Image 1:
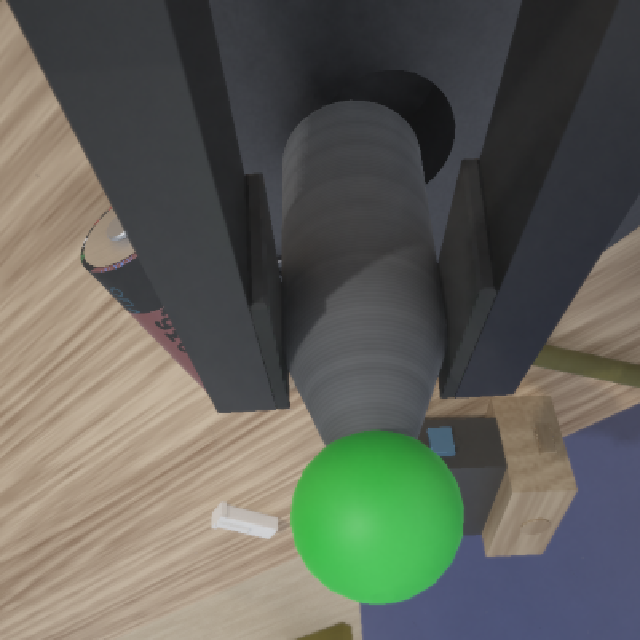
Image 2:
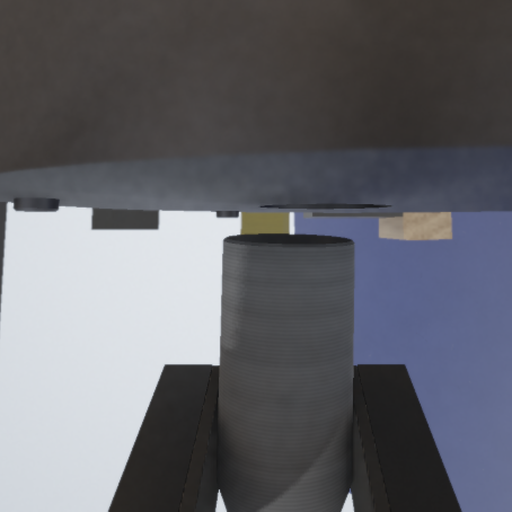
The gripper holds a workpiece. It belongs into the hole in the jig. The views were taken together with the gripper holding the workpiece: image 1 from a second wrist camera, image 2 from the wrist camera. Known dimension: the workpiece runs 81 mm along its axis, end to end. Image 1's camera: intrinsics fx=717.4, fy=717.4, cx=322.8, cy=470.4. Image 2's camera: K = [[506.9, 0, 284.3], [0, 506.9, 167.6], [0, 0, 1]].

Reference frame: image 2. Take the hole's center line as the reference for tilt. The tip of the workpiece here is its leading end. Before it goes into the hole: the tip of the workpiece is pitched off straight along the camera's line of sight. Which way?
Toward the lens
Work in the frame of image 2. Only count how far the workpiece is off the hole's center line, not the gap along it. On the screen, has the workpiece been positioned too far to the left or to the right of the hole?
It has been positioned too far to the left.
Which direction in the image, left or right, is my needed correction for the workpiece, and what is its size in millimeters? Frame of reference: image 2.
Right, 6.8 mm
